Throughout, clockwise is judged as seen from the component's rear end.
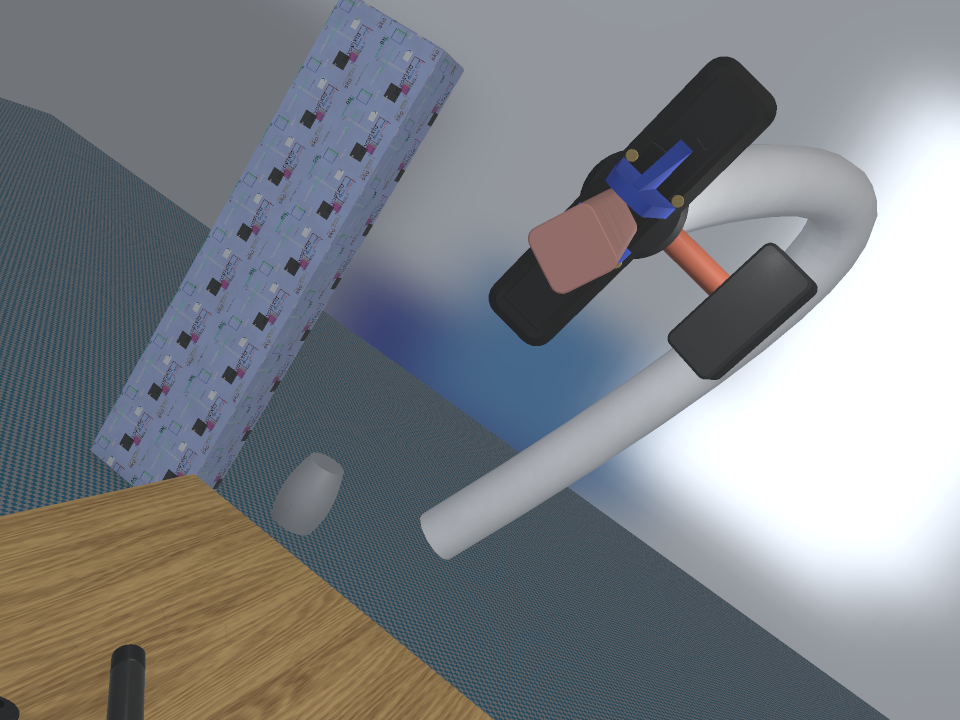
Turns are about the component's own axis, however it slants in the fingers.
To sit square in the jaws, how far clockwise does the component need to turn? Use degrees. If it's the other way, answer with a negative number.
18
